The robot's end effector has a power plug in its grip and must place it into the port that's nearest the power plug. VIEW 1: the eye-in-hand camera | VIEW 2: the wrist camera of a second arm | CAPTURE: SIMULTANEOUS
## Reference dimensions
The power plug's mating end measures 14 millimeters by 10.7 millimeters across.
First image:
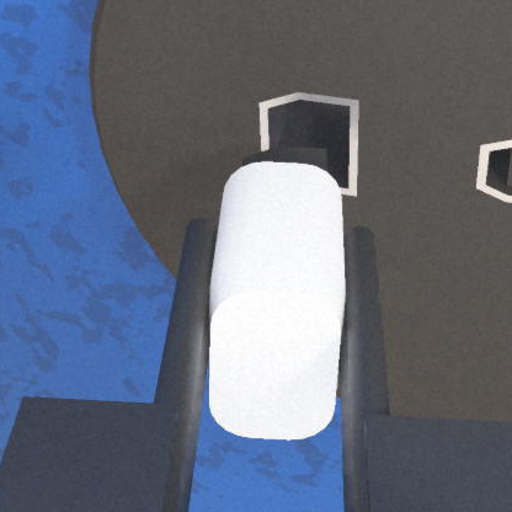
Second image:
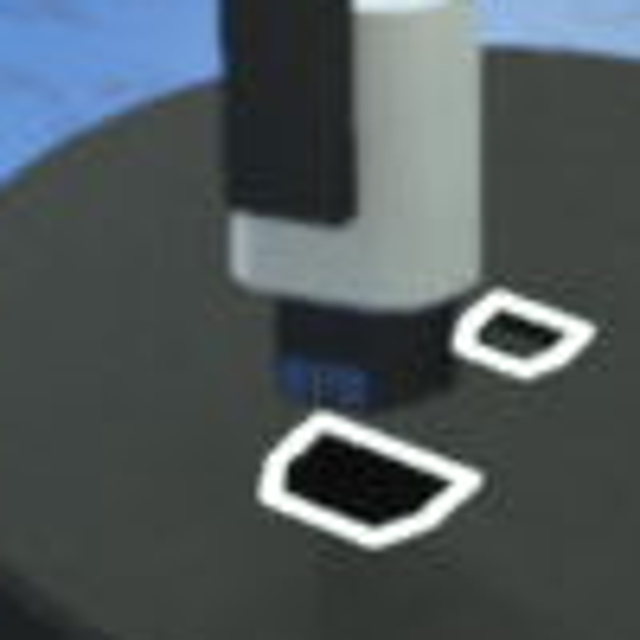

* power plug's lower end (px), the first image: [282, 192]
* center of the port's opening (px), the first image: [308, 142]
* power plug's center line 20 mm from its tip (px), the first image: [278, 280]
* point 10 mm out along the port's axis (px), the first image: [291, 189]
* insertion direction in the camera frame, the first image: [0.25, -0.60, 0.76]
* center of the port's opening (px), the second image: [358, 483]
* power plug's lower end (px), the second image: [357, 390]
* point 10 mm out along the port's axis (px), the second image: [363, 392]
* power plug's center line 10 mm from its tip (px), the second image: [356, 281]
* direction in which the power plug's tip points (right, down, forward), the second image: [0.05, 0.92, 0.38]
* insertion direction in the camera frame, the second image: [0.01, 0.77, 0.64]
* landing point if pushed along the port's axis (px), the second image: [352, 488]
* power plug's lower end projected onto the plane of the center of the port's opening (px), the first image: [301, 141]
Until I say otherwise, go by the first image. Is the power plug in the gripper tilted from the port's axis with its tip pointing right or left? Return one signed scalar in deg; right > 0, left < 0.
-9
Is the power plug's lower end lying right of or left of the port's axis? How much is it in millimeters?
1.0 mm left
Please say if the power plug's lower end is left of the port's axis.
yes
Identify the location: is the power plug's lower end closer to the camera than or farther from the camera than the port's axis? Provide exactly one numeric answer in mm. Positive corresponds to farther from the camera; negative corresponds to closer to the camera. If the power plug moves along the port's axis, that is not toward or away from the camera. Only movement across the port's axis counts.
0.3
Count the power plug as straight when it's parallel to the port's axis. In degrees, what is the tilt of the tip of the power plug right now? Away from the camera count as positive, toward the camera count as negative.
+15°
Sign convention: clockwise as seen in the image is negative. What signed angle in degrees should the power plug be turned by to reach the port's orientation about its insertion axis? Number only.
2
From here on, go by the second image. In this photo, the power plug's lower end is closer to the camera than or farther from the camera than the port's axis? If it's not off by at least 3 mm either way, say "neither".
neither
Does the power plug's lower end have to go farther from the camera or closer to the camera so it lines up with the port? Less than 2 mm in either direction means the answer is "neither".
neither
